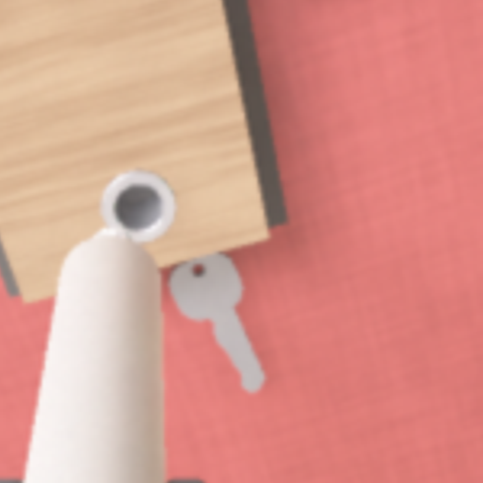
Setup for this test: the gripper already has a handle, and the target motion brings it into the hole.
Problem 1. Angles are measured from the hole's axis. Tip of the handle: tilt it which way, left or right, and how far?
4° to the left
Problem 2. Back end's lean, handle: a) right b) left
b
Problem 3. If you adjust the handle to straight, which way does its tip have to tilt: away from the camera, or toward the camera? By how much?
Toward the camera, 3 degrees
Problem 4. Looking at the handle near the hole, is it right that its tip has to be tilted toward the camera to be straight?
Yes
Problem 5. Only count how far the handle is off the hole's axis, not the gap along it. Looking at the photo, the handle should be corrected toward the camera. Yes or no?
No
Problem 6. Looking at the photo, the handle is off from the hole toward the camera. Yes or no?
Yes
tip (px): (113, 248)
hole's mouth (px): (139, 208)
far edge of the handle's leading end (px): (116, 269)
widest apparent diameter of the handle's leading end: 44 px
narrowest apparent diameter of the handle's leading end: 41 px
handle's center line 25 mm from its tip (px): (109, 297)
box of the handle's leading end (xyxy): [91, 227, 135, 269]
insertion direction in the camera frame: [-0.07, -0.59, 0.80]
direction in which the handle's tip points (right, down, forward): [0.00, -0.56, 0.83]
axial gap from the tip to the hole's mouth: 24.2 mm
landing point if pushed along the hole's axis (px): (108, 205)
